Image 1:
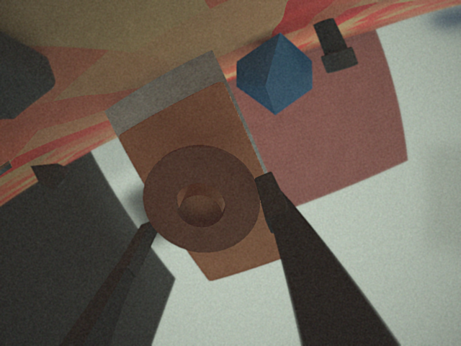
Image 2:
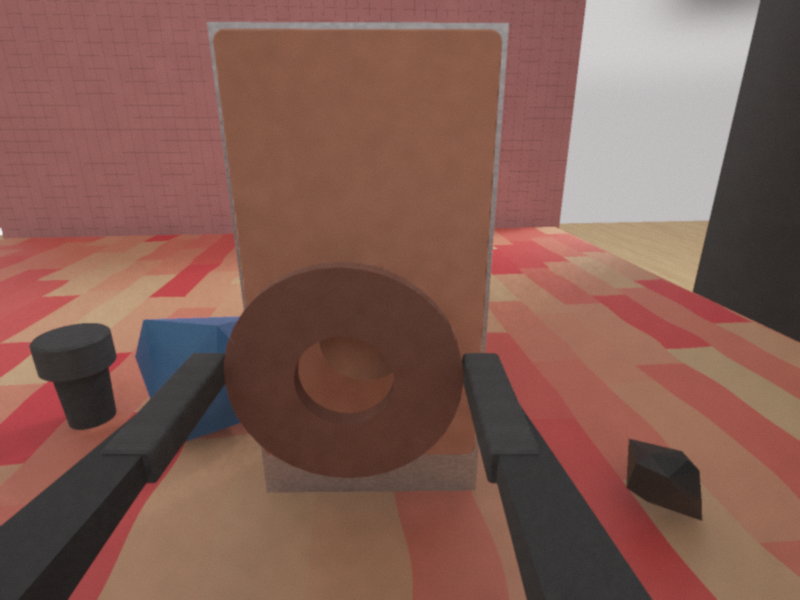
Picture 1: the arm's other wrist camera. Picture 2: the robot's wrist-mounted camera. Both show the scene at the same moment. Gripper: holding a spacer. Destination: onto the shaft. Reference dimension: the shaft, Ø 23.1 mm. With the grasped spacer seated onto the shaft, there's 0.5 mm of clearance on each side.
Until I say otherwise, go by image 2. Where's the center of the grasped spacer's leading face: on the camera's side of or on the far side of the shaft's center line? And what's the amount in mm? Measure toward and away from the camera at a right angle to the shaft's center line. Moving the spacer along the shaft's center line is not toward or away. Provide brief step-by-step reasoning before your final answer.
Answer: Image 2: leading end at (346, 372), shaft at (365, 339)
Image 1: leading end at (201, 201), shaft at (200, 215)
Let g be the gap along the axis, d the offset away from image 2's camera, and s the offset to the right in image 2
s ≈ -3.4 mm
In image 2 it looks 8.6 mm out along the axis: 0.43 g + 0.9 d + 0.03 s = 8.6
In image 1 it looks -6.6 mm out along the axis: 0.53 g - 0.74 d + 0.41 s = -6.6
Solving: g = 2.2 mm, d = 8.6 mm
Answer: 8.6 mm to the far side
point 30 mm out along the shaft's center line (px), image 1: (191, 252)
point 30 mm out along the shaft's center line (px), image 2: (356, 408)
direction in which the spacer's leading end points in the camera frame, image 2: [0.00, -0.34, 0.94]
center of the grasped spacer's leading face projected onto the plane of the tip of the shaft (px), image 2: (347, 367)
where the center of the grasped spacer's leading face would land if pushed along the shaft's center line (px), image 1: (201, 199)
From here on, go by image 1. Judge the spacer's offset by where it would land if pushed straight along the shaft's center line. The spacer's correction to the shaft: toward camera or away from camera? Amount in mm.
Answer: Away from camera, 9.1 mm.
